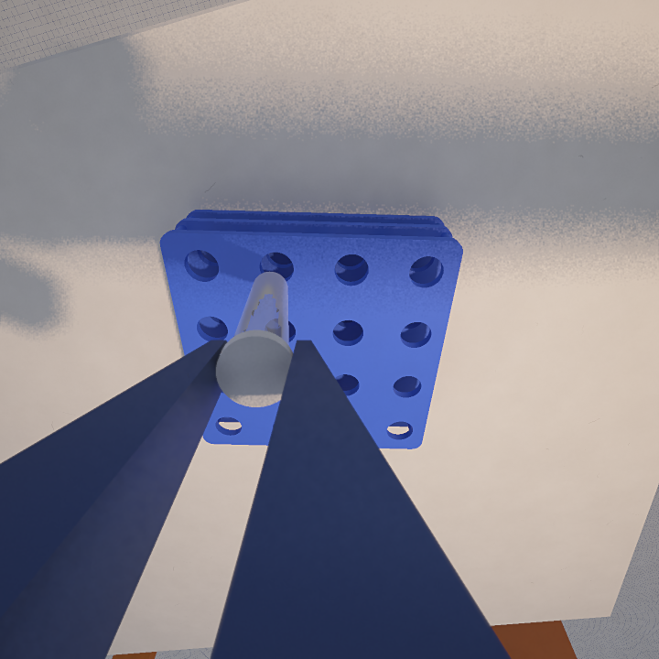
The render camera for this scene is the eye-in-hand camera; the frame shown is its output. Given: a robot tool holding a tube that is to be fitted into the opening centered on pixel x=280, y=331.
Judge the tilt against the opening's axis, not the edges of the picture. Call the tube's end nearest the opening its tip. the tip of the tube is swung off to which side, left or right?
left
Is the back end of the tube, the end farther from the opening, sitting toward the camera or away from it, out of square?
Toward the camera
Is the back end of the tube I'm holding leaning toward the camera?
Yes.
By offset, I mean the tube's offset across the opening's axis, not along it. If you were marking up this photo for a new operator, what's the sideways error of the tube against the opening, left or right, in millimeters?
Left, 12.2 mm
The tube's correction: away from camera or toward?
Away from the camera.
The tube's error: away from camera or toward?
Toward the camera.
